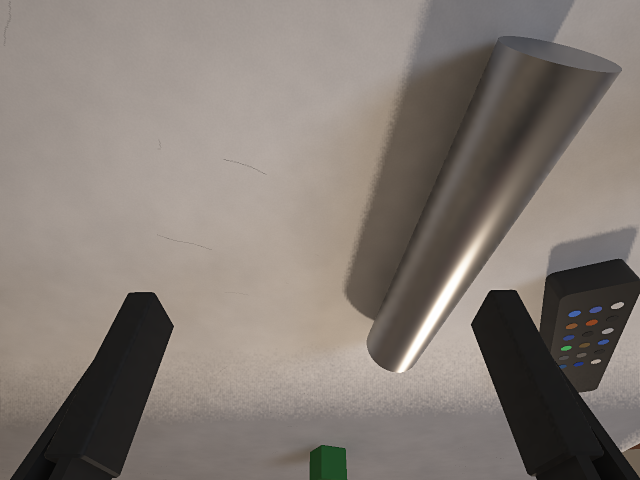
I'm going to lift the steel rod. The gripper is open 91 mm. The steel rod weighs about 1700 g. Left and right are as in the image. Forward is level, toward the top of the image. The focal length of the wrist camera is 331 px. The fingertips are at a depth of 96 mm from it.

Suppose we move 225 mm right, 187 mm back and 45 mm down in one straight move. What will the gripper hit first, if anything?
Nothing

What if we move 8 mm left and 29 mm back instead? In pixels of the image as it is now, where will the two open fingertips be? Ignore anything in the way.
[169, 357] and [428, 356]

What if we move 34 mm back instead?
[195, 363] and [447, 362]

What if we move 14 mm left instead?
[118, 310] and [431, 308]

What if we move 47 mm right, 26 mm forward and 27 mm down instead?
[326, 183] and [633, 181]
